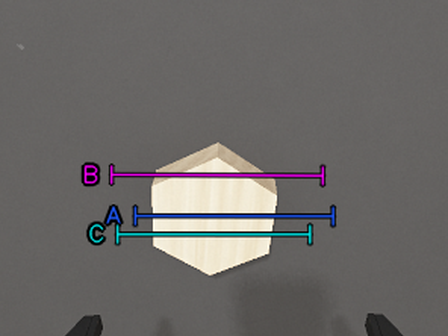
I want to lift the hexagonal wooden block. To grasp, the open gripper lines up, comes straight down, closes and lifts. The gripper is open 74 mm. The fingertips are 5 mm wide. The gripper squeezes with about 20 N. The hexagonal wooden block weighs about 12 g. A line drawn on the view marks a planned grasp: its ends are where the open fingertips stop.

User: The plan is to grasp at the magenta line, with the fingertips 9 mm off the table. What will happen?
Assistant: It slips out as the fingers close.
